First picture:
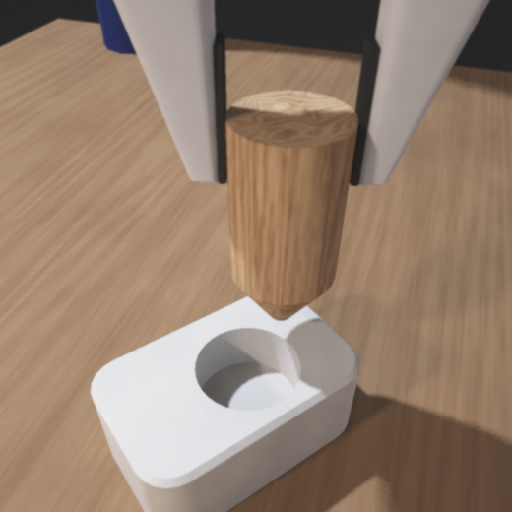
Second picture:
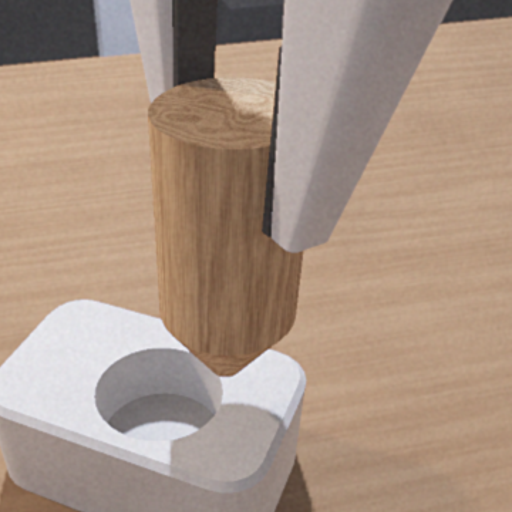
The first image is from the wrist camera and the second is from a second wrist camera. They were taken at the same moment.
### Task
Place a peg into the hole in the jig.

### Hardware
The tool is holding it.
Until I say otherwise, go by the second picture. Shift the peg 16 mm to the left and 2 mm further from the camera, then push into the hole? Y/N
Yes. It's already straight, so go ahead.
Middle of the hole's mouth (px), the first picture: [247, 366]
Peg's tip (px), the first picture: [280, 313]
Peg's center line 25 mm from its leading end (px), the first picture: [284, 246]
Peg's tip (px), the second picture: [225, 367]
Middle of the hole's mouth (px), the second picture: [158, 391]
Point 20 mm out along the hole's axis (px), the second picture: [154, 328]
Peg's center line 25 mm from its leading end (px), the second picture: [228, 280]
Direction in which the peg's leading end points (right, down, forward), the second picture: [0.02, 0.73, 0.68]
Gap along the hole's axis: 9 mm
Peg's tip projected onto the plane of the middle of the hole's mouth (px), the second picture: [225, 395]
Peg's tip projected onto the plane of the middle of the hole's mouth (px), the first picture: [279, 334]

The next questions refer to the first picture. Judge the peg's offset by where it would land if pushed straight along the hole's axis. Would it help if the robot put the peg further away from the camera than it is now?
No

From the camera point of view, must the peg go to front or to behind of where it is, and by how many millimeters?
To front, 13 mm
